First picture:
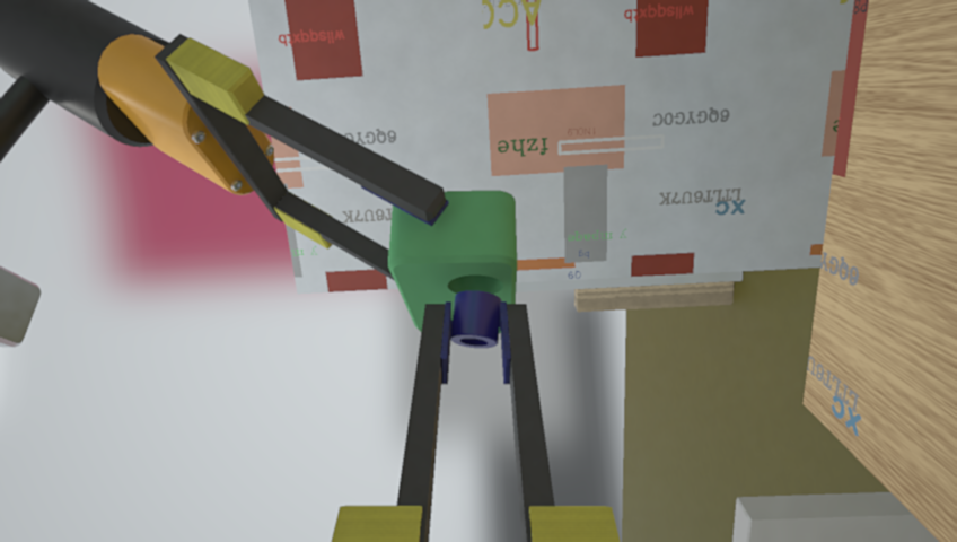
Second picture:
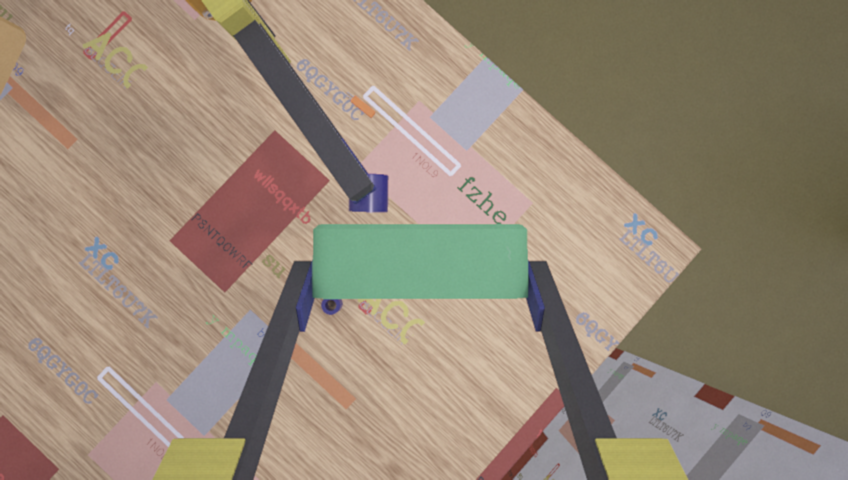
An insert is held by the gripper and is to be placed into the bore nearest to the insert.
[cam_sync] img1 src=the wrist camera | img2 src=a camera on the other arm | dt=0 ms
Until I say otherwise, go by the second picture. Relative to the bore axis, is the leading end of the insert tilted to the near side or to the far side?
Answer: Far side
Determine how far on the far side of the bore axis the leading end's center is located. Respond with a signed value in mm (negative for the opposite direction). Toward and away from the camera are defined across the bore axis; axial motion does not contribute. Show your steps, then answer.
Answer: The second picture: leading end at (368, 211), bore at (377, 227)
The first picture: leading end at (478, 299), bore at (475, 286)
Let g be the gap along the axis, d the offset away from the second picture's camera, and s the offset to the right in the second picture
s ≈ -3.5 mm
In the second picture it looks 5.9 mm out along the axis: 1.0 g - 0.04 d = 5.9
In the first picture it looks 1.0 mm across the axis (right is positive): 0.99 d + 0.14 s = 1.0
Solving: g = 6.0 mm, d = 1.5 mm
Answer: 1.5
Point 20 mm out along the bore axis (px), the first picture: (475, 345)
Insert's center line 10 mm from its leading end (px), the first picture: (475, 329)
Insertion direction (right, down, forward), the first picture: [0.00, -0.91, 0.42]
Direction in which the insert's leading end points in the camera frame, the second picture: [-0.02, 1.00, 0.07]
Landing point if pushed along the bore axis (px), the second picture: (368, 227)
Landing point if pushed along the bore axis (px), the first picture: (478, 281)
